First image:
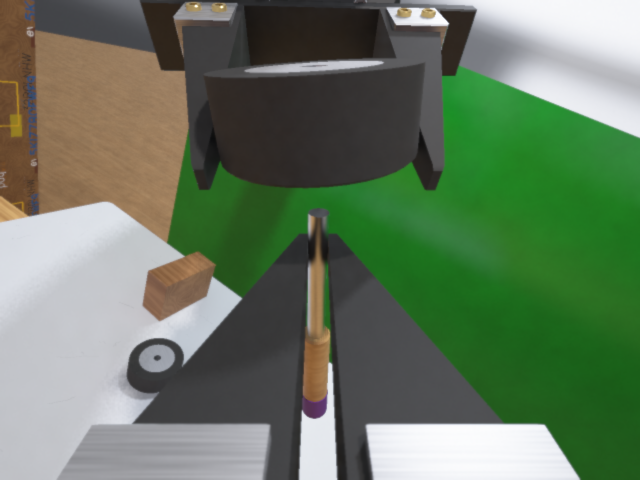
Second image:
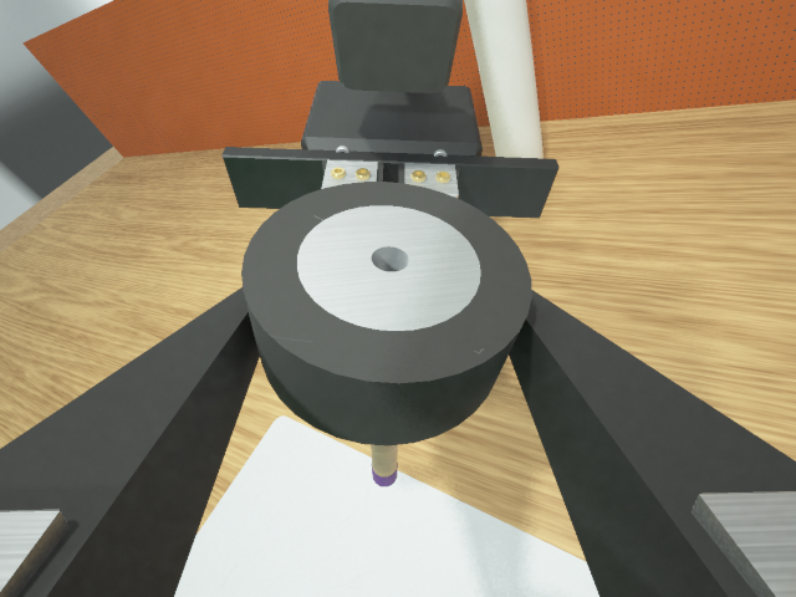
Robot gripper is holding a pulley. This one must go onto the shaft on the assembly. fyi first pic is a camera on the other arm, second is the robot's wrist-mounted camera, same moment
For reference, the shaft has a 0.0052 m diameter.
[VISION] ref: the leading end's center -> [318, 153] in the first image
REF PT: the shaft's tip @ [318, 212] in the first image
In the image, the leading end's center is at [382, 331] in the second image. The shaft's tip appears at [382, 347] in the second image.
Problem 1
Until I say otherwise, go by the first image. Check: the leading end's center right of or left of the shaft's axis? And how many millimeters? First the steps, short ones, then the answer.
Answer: Leading end at [318, 153], shaft at [318, 212]
Gap along the axis ≈ 13.3 mm
Pushed straight on, it lands at [317, 203]
Its miss has a component of 1.6 px left
Scale that way ≈ 3.9 px/mm
Offset = 1.6 / 3.9 = 0.4 mm
=> Left, 0.4 mm

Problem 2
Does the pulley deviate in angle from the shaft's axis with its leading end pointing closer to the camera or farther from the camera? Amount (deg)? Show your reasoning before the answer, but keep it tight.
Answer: If it were straight, the pulley would be seen about 74° from end-on
It's seen about 74° from end-on
Its back end leans 74 - 74 = 0°
=> 0 deg

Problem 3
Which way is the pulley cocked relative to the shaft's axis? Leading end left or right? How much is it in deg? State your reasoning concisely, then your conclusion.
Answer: Leading end at [318, 153]
10 mm back along its center line: [316, 110]
If it were straight, that would be at [319, 110]
The difference has a component of 3.2 px left
At about 4.34 px/mm, that's 3.2 / 4.34 = 0.7 mm
Its back end leans asin(0.7 / 10) = 4° that way, so its leading end points right
=> Right, 4 deg

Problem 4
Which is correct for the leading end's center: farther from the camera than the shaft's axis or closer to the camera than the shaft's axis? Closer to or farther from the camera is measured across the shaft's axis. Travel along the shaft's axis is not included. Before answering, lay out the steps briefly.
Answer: The first image: leading end at [318, 153], shaft at [318, 212]
The second image: leading end at [382, 331], shaft at [382, 347]
Let g be the gap along the axis, d the offset away from the first image's camera, and s the offset to the right in the first image
s ≈ -0.4 mm
In the first image it looks 14.5 mm out along the axis: 0.9 g + 0.44 d = 14.5
In the second image it looks 3.2 mm out along the axis: 0.58 g - 0.81 d + 0.05 s = 3.2
Solving: g = 13.4 mm, d = 5.6 mm
=> Farther
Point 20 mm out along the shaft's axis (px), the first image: [320, 130]
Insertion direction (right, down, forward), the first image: [-0.02, 0.88, 0.48]
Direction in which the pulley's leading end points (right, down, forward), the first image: [0.05, 0.87, 0.49]
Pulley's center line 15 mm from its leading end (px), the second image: [388, 277]
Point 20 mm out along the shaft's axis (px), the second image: [381, 287]
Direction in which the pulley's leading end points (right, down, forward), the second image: [-0.09, 0.70, 0.71]
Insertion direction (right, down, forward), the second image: [-0.01, 0.70, 0.72]
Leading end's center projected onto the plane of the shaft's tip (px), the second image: [383, 369]
